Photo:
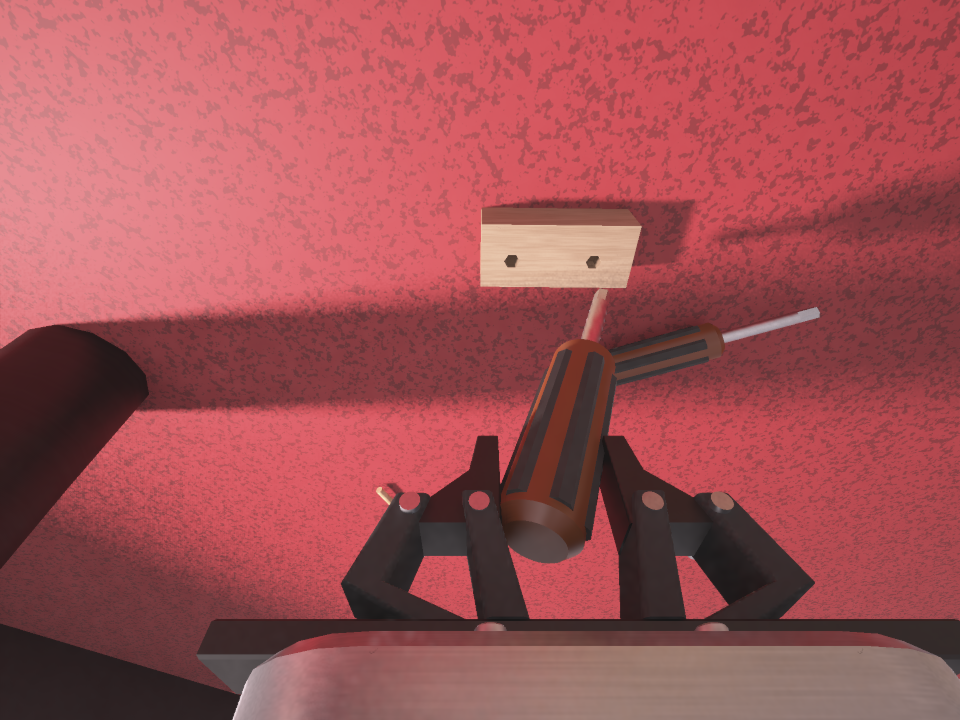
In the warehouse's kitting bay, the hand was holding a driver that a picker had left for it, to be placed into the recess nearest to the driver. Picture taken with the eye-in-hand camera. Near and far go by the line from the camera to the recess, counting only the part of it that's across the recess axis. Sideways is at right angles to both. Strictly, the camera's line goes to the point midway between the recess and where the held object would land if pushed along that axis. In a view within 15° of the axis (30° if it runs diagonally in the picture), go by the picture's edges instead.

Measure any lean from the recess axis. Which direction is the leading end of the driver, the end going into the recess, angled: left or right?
right
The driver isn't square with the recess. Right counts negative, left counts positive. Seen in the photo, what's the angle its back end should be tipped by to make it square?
-16°
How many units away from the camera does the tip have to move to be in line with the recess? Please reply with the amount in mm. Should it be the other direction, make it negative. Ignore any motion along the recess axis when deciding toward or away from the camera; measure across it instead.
-3.3
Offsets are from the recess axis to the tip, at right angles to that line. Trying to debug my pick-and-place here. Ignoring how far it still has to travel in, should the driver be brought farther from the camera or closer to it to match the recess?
Closer
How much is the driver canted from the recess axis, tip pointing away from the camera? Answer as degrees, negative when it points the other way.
12
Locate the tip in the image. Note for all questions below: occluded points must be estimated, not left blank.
(602, 294)
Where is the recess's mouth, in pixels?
(593, 262)
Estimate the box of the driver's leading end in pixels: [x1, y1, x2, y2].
[596, 289, 609, 300]
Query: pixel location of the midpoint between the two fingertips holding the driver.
(548, 453)
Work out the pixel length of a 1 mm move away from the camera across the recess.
1.8
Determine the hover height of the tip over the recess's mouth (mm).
23.4
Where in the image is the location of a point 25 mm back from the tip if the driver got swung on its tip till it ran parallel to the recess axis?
(617, 327)
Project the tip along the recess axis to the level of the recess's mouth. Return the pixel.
(591, 270)
